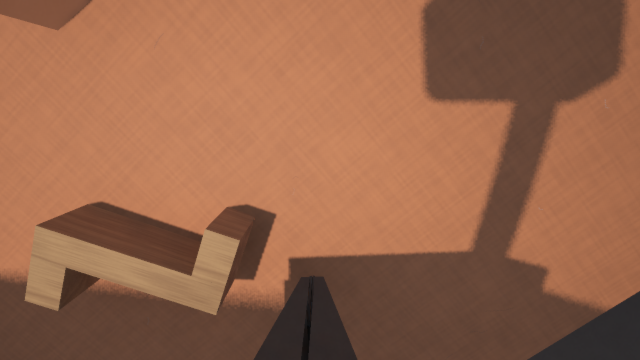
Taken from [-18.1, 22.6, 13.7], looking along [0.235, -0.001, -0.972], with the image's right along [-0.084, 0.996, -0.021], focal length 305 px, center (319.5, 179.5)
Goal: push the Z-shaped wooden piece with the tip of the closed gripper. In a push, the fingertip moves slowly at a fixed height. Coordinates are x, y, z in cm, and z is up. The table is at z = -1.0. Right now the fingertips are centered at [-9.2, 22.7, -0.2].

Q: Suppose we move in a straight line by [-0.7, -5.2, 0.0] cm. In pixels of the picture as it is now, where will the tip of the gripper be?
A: [212, 263]

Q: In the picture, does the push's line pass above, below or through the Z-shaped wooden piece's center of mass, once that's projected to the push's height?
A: Through it

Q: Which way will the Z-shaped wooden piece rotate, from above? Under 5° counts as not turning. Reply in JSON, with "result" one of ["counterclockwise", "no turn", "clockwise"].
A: {"result": "no turn"}
